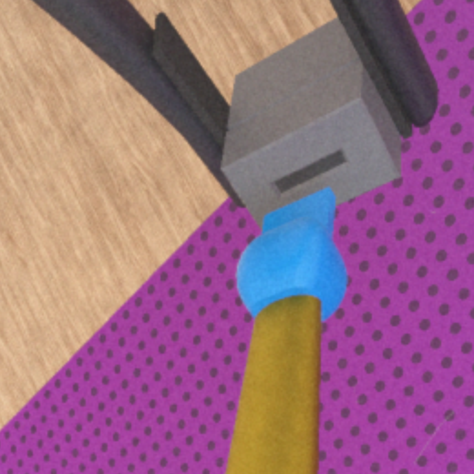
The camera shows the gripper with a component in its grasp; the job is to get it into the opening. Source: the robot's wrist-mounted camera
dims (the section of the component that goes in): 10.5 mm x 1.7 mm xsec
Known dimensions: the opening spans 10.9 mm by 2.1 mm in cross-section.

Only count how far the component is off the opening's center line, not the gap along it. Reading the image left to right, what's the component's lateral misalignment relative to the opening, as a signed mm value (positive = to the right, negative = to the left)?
-1.0 mm
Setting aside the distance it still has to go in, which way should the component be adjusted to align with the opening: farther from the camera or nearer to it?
Farther
